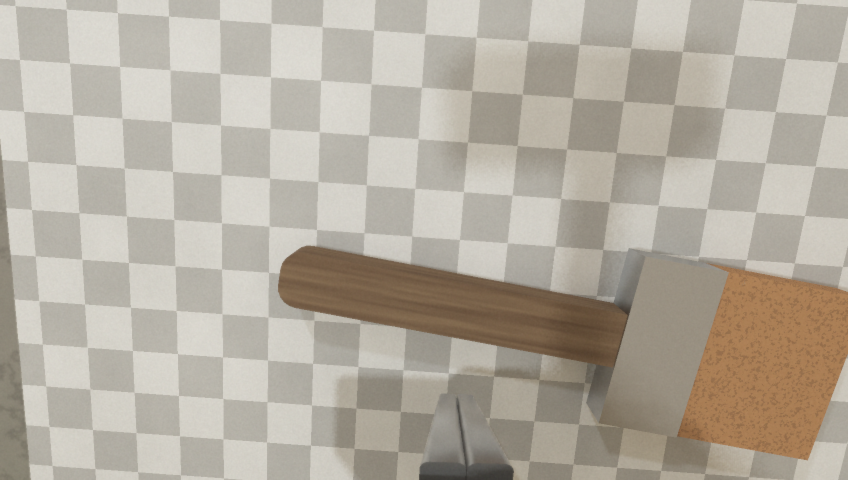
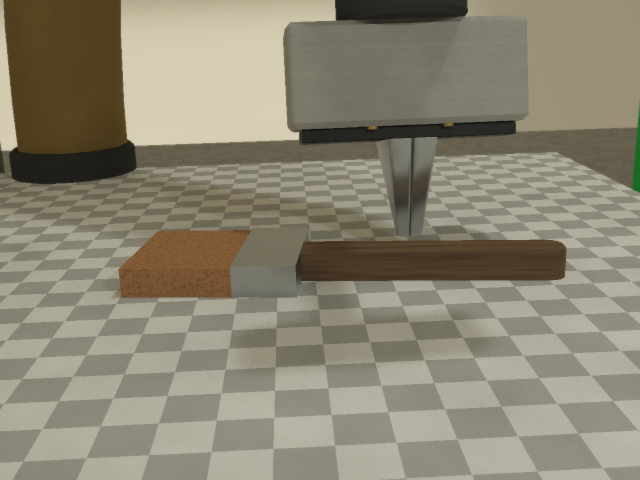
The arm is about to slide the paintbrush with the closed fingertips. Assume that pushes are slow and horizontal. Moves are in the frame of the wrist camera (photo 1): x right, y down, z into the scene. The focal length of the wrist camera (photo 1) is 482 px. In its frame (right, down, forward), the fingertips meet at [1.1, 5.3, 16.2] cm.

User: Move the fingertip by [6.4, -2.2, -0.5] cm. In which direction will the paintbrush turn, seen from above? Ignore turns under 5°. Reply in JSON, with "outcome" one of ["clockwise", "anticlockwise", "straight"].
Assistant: {"outcome": "straight"}

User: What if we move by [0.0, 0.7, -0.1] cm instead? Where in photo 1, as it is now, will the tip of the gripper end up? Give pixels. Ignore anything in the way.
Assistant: [456, 420]
